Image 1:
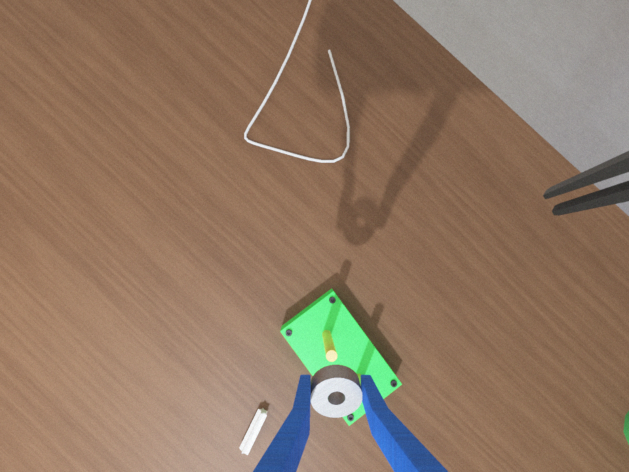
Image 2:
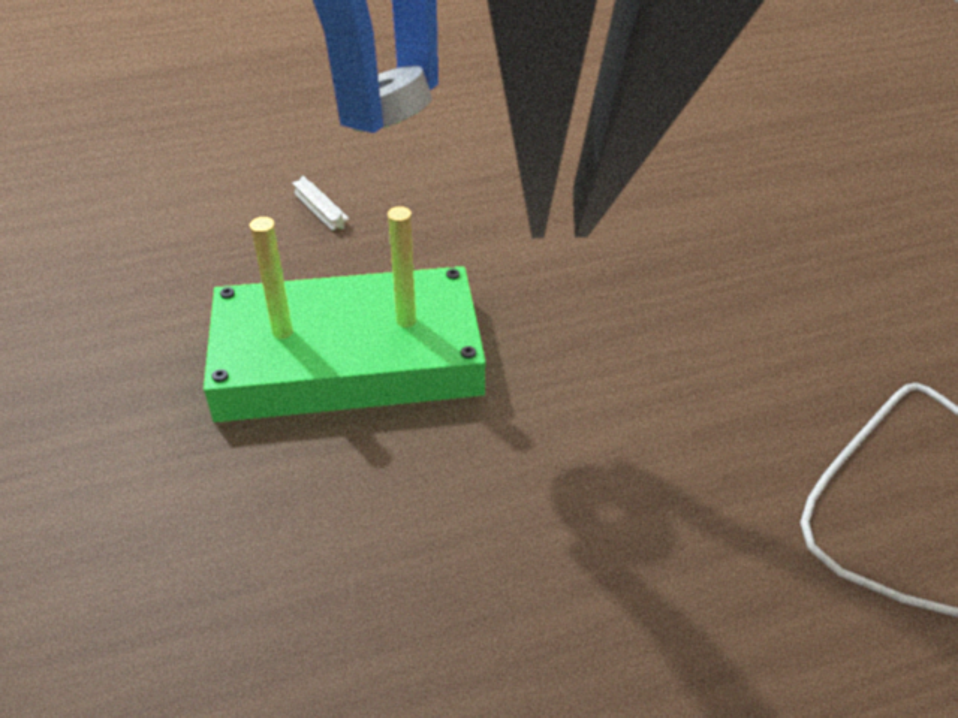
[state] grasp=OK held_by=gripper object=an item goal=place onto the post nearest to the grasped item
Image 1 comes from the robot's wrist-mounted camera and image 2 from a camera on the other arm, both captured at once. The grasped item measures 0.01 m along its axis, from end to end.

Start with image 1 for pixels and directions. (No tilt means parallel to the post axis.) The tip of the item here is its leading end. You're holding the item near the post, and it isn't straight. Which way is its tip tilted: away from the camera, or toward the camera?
toward

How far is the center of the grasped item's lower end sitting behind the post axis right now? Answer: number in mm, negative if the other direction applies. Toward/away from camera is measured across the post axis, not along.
+1.0

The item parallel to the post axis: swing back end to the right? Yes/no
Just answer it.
yes

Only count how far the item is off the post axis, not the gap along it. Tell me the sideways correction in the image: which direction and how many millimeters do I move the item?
Right, 1.7 mm
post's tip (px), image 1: (331, 355)
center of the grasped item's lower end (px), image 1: (334, 383)
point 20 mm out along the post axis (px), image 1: (334, 368)
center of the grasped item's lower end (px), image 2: (391, 112)
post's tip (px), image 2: (399, 213)
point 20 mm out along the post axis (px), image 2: (396, 162)
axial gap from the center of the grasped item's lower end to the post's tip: 37.1 mm
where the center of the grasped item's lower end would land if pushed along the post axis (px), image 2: (398, 210)
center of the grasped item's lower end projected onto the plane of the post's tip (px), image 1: (329, 358)
